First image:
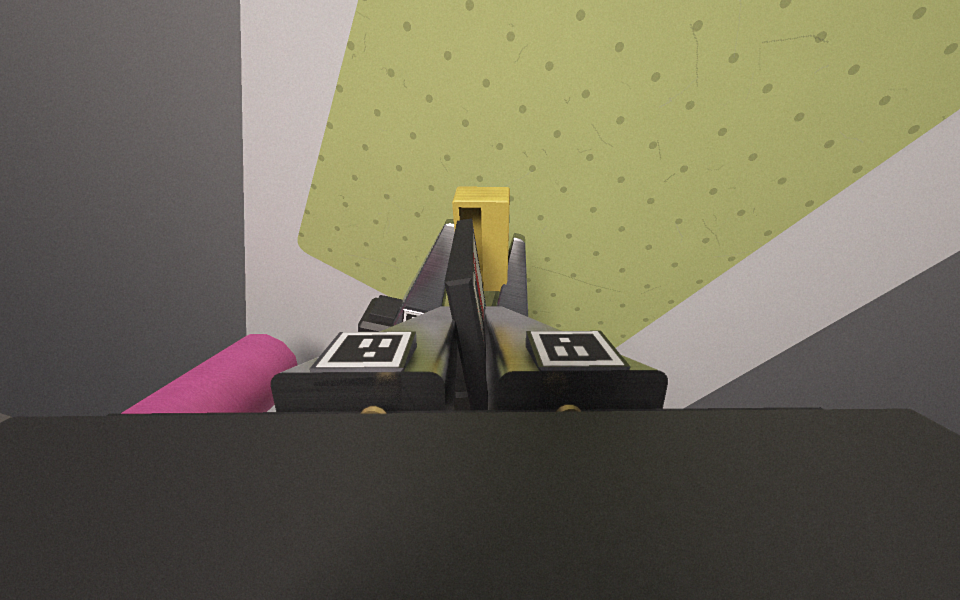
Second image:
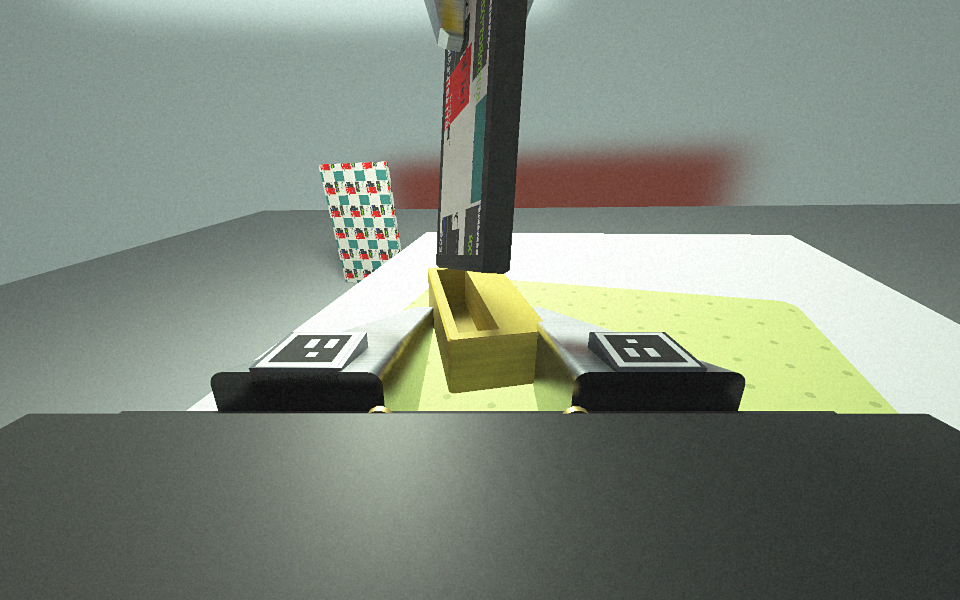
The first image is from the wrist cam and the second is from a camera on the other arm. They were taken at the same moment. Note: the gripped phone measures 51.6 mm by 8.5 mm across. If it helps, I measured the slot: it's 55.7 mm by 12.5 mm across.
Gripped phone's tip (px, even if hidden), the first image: (471, 263)
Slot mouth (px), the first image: (472, 250)
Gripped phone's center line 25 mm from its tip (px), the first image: (471, 277)
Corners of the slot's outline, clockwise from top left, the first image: (458, 207), (481, 207), (483, 286), (464, 285)
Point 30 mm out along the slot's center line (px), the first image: (466, 280)
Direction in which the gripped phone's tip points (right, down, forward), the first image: [-0.01, -0.40, 0.92]
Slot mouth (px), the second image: (462, 294)
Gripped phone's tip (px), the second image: (466, 270)
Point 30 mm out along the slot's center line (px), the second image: (462, 210)
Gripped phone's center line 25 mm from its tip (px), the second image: (470, 196)
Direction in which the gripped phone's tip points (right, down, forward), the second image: [-0.06, 0.99, 0.10]
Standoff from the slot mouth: 9.9 mm
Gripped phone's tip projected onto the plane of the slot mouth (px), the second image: (465, 296)
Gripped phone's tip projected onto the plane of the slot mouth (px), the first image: (473, 253)
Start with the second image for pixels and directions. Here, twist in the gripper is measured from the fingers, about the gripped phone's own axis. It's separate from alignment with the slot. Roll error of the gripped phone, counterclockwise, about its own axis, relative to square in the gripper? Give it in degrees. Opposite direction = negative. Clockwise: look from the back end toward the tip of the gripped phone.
9
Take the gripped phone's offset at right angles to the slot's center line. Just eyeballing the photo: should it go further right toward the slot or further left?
It should go further left.
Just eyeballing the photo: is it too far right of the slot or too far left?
It's too far right.
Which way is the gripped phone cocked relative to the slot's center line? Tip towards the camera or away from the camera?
Towards
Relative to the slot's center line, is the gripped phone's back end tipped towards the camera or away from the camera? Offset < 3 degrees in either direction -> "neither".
Away
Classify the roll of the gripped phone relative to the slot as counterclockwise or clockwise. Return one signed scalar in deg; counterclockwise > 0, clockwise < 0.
8
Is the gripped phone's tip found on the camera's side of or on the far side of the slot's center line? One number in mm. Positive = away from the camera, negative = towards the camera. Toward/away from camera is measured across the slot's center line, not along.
-2.3
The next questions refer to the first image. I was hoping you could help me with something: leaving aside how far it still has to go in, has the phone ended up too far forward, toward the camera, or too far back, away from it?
back
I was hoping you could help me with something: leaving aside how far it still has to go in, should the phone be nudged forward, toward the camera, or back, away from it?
forward
